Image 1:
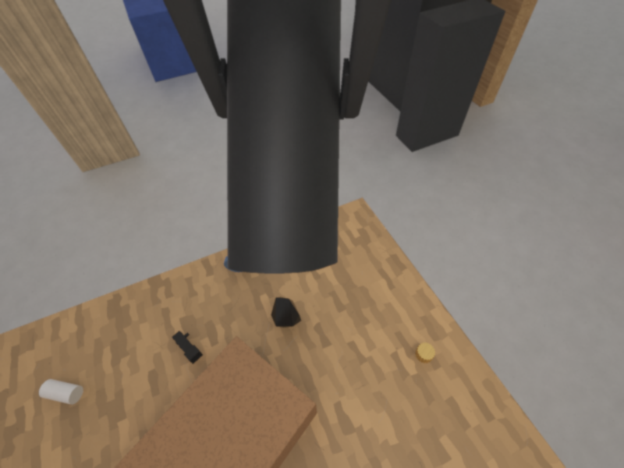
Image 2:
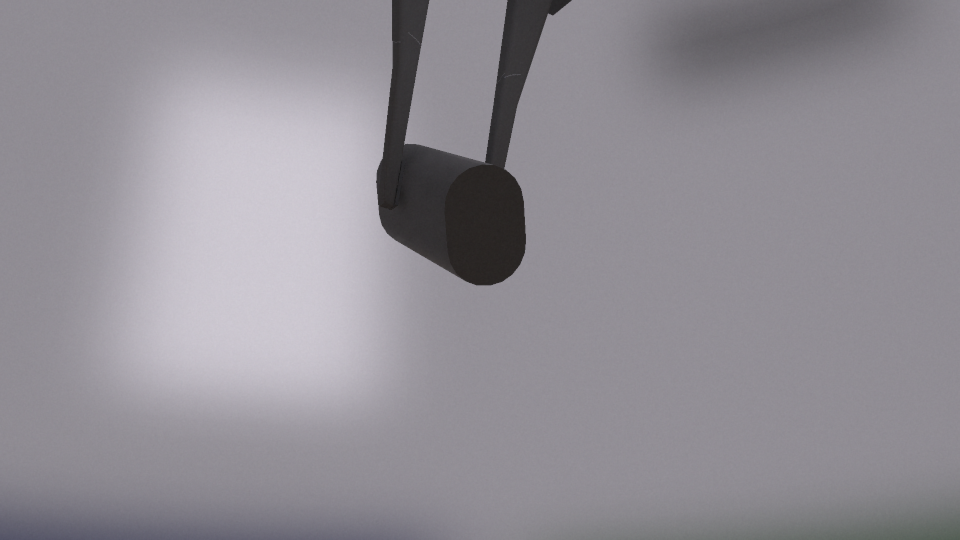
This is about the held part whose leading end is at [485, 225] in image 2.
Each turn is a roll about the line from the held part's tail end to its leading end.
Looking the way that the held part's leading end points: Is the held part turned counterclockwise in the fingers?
No
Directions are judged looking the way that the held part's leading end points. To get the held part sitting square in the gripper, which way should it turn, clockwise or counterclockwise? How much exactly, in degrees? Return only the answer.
Counterclockwise, 23°
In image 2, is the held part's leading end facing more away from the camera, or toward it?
Toward
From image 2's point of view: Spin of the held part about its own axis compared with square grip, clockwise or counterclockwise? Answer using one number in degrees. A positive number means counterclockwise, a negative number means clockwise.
23
